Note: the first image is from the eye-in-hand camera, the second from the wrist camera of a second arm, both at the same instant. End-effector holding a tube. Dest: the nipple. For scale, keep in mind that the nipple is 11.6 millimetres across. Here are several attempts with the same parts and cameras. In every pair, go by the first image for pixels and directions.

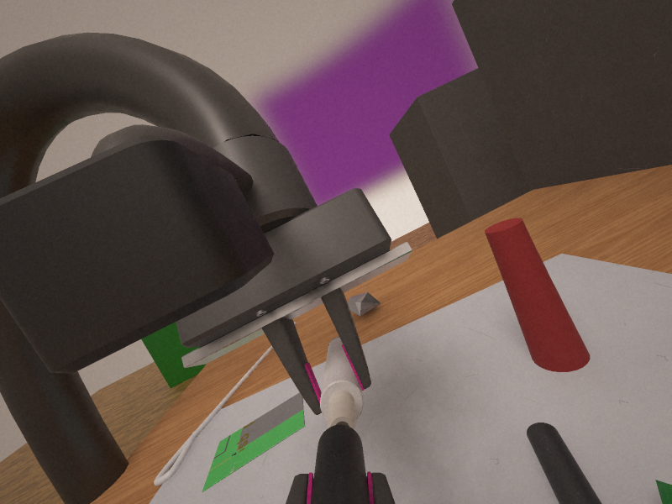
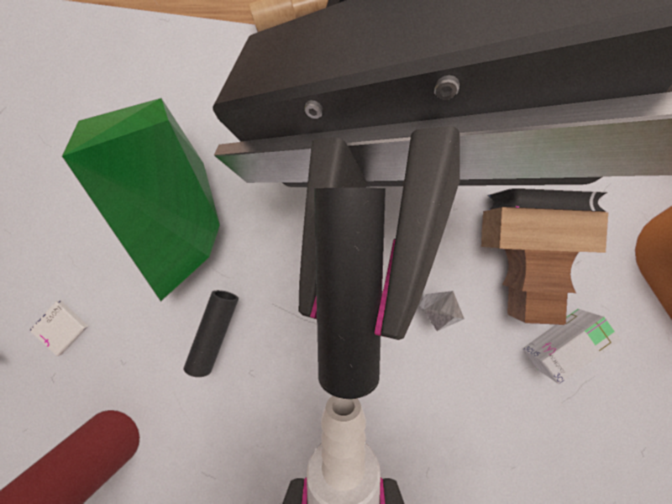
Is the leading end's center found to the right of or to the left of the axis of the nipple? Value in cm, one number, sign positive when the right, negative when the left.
-0.1
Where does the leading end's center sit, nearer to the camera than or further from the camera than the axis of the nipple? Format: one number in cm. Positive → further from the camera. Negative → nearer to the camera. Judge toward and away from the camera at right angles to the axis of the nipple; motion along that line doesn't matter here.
+0.1
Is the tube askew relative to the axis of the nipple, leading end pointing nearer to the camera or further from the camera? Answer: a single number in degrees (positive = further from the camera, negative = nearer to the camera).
0
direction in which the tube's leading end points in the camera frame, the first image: [-0.01, 0.10, 0.99]
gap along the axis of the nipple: 0.8 cm

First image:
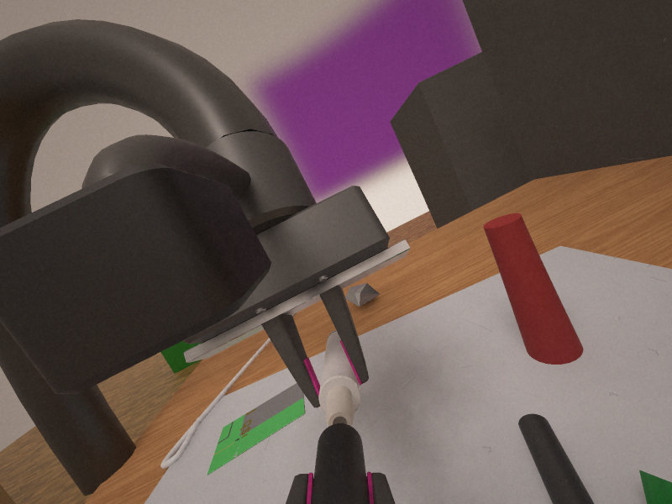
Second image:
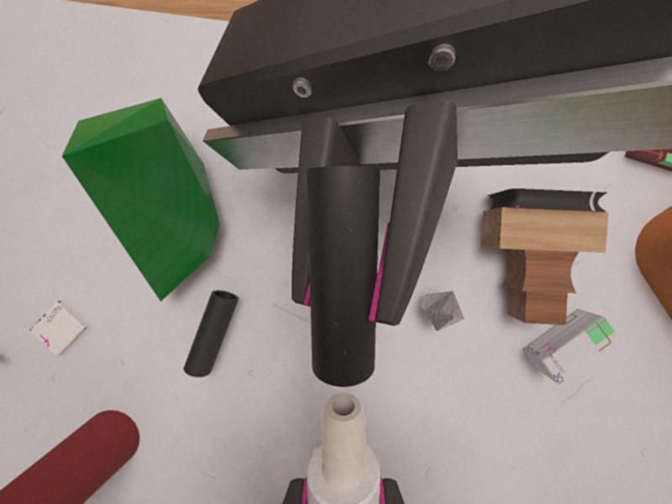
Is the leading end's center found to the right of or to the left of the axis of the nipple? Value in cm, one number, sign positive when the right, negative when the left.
0.0
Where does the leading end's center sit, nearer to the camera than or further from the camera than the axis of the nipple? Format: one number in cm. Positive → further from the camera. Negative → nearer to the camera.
0.0
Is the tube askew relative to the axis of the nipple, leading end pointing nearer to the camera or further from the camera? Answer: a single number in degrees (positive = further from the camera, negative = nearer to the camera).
0
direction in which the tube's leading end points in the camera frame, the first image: [-0.01, 0.06, 1.00]
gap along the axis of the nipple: 1.2 cm

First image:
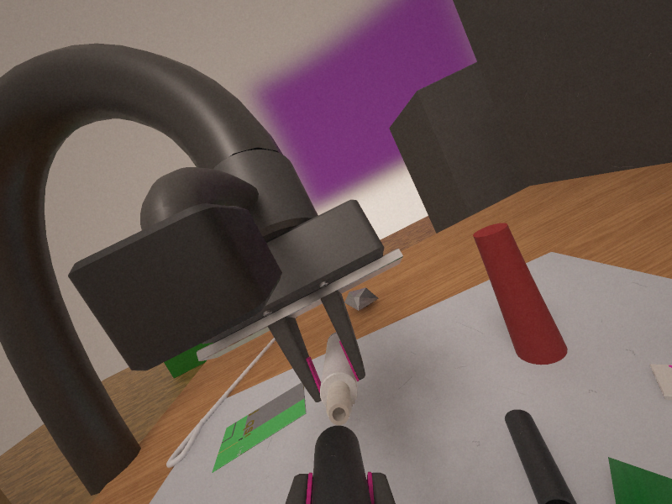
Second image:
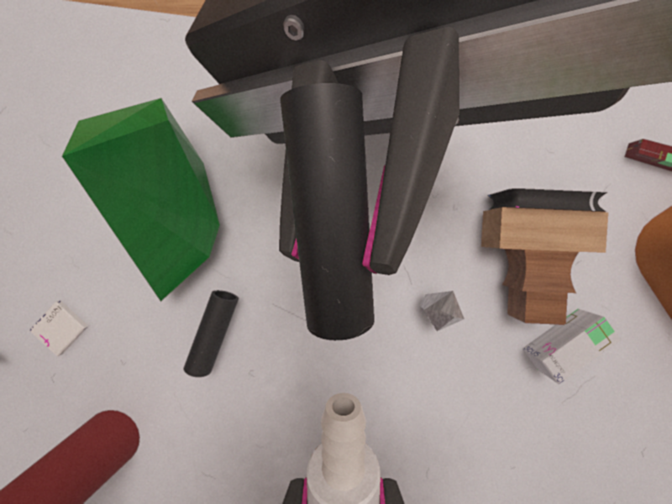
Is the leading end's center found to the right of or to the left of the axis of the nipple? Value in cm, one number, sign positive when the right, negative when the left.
-0.1
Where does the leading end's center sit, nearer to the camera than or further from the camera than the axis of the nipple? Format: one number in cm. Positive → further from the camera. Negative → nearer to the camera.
-0.2
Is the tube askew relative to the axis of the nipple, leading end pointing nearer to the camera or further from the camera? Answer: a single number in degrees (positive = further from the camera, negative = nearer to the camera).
+3
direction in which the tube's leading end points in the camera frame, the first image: [-0.07, 0.13, 0.99]
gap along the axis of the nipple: 2.5 cm

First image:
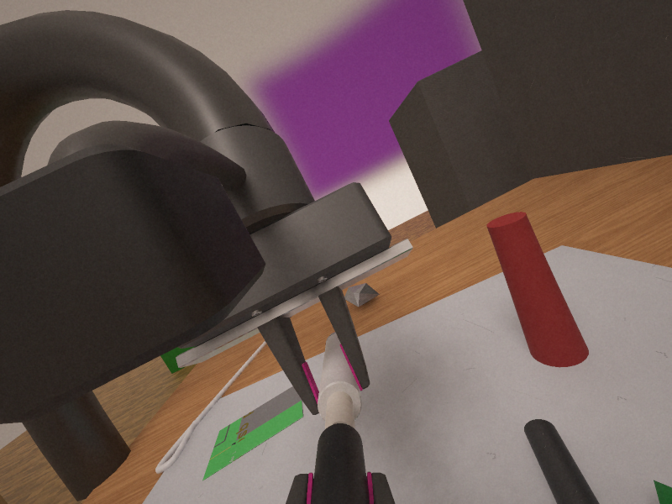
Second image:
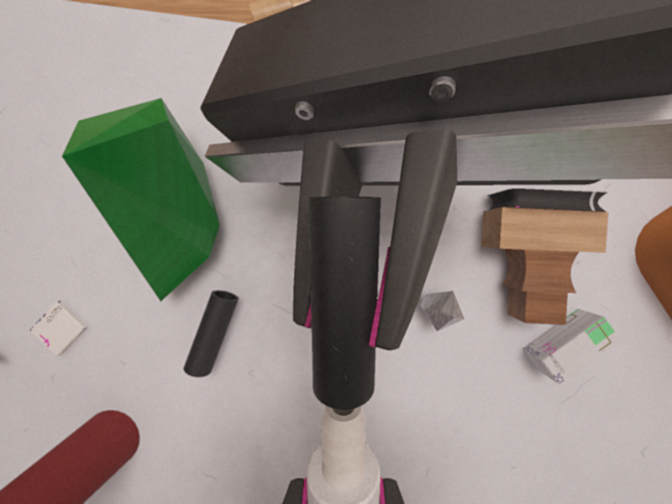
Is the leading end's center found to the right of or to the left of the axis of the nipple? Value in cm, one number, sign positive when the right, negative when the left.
0.0
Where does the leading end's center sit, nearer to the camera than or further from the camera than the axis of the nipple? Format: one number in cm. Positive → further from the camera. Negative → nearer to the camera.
0.0
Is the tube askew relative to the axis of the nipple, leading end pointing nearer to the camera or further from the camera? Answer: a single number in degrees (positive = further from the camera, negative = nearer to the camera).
0
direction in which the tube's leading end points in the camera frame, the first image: [-0.01, 0.06, 1.00]
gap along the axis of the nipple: 0.6 cm

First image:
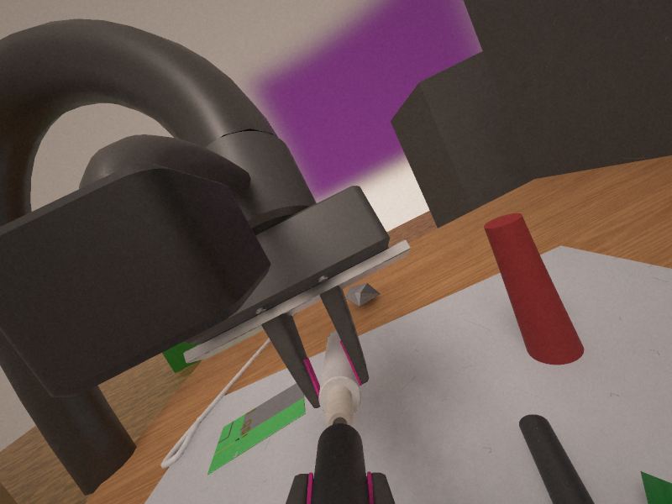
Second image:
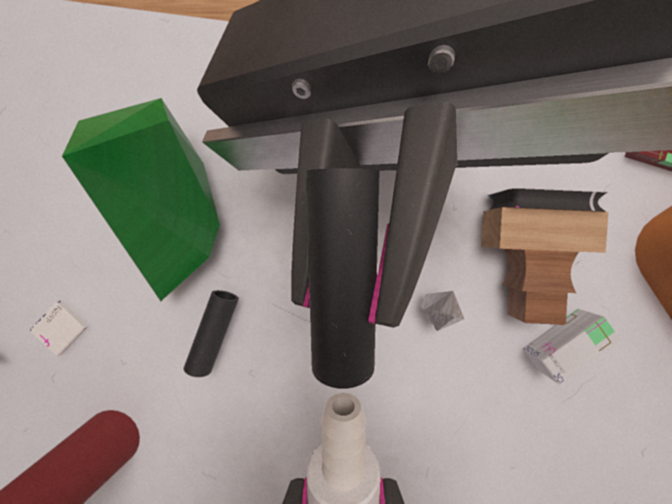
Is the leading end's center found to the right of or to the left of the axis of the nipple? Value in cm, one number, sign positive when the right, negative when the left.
0.0
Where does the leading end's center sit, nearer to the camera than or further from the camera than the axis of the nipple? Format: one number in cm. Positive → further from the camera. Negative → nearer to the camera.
0.0
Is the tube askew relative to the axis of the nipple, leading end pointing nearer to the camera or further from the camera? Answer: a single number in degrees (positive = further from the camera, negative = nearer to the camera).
0
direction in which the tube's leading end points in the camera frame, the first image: [-0.01, 0.06, 1.00]
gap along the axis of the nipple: 1.1 cm

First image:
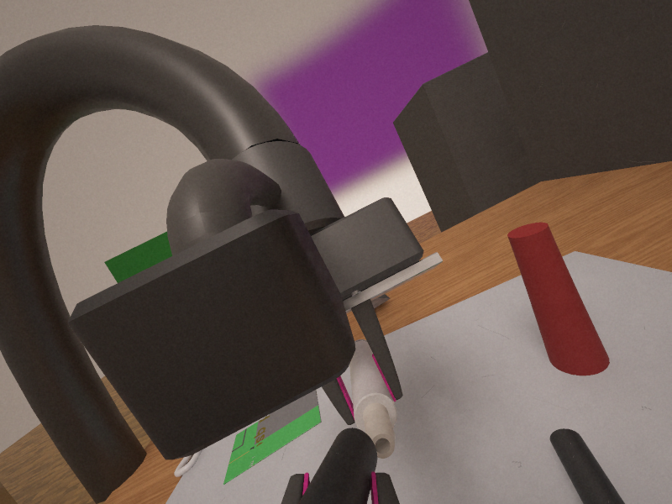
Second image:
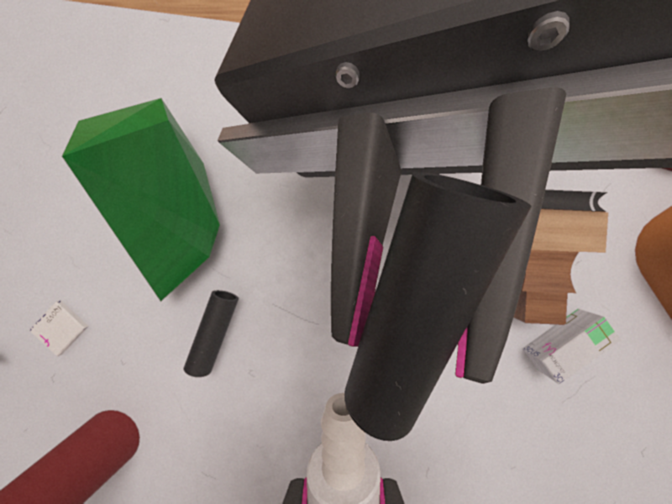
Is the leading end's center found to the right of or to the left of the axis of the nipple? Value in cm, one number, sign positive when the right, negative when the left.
-1.0
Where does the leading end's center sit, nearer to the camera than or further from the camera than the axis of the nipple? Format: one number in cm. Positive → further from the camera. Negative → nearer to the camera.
-0.7
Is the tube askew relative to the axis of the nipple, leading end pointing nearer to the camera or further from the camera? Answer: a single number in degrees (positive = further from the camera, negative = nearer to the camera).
+10
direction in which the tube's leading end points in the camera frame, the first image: [0.27, 0.18, 0.94]
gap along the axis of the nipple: 1.0 cm
